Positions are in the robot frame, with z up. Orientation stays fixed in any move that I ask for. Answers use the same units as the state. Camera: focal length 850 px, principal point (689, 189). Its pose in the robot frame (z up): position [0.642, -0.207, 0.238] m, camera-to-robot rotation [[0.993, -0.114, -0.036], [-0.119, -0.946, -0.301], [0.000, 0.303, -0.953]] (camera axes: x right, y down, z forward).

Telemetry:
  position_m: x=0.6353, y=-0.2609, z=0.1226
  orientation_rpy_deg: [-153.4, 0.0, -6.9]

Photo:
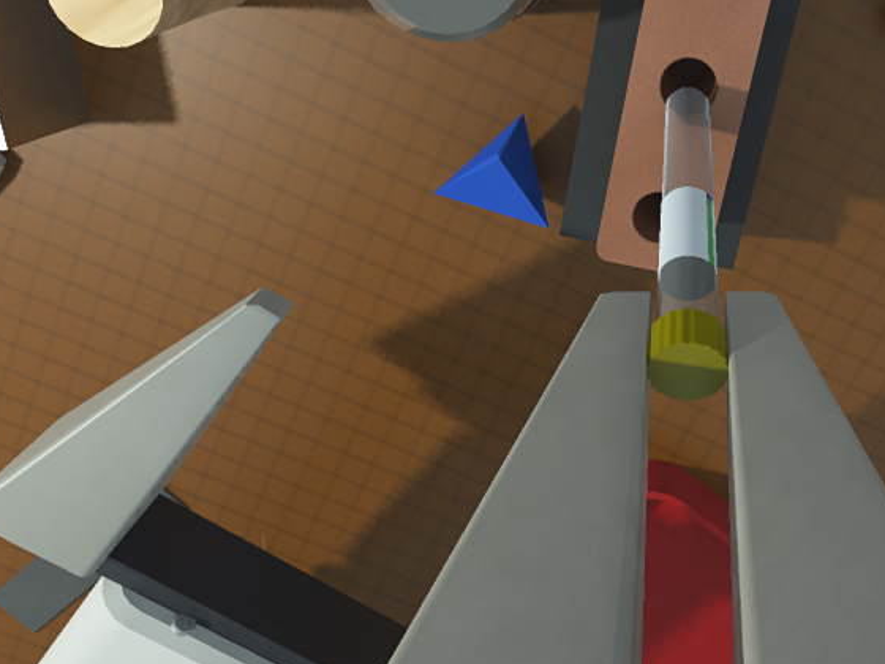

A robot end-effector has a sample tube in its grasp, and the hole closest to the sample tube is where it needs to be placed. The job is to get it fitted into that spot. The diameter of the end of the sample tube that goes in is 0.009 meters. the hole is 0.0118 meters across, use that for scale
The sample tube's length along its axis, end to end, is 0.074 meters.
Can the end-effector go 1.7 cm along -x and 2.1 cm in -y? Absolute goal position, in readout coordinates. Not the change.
x=0.6183, y=-0.2819, z=0.1226
